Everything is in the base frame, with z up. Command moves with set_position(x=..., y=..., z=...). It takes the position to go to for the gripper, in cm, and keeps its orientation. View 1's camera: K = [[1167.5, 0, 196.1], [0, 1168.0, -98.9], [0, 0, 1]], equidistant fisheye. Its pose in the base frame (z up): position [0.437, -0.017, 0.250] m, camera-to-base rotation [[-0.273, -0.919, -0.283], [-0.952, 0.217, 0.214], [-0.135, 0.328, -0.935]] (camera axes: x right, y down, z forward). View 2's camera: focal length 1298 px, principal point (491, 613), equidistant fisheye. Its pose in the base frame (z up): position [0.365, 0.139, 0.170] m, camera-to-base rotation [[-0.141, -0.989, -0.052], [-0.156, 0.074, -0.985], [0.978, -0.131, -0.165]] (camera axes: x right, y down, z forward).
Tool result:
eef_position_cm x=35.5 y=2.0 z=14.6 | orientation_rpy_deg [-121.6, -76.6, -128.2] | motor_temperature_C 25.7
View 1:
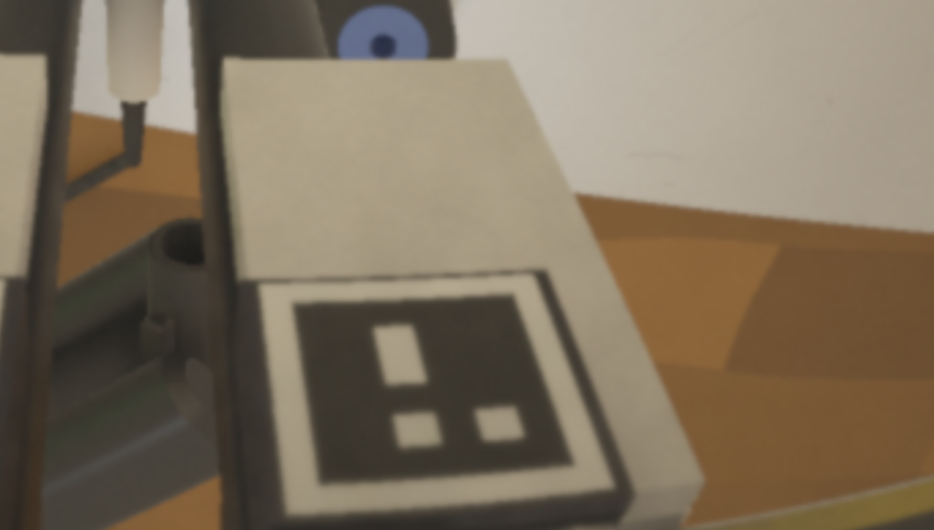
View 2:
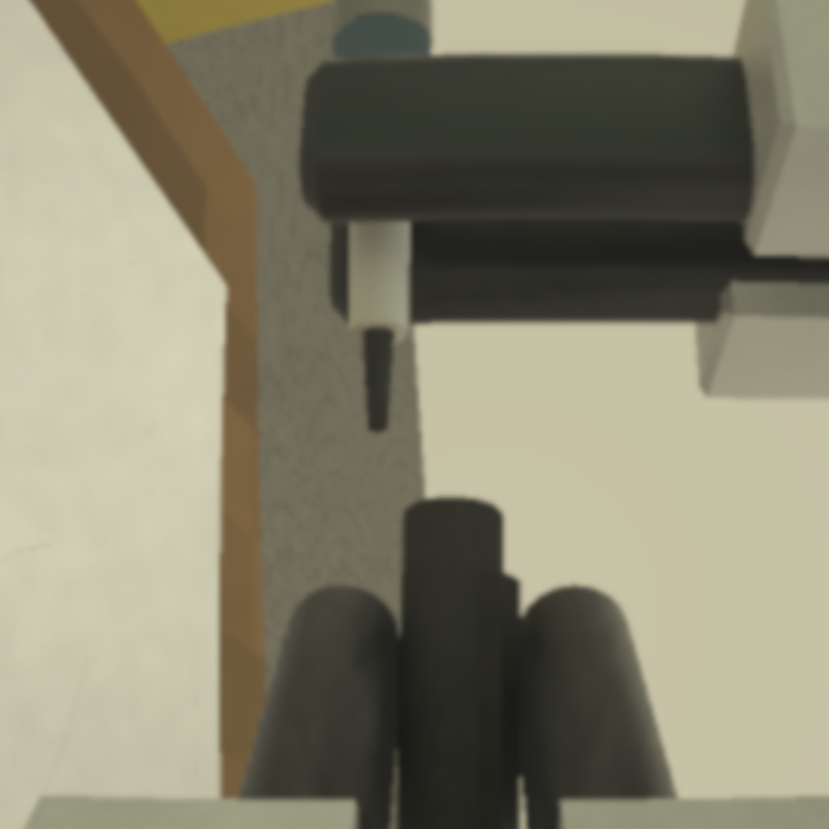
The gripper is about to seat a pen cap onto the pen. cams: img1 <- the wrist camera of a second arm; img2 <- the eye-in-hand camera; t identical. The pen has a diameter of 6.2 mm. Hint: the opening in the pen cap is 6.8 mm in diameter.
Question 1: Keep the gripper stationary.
set_position(x=35.5, y=2.0, z=14.6)
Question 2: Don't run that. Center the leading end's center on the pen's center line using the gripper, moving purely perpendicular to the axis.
set_position(x=35.8, y=2.7, z=14.1)
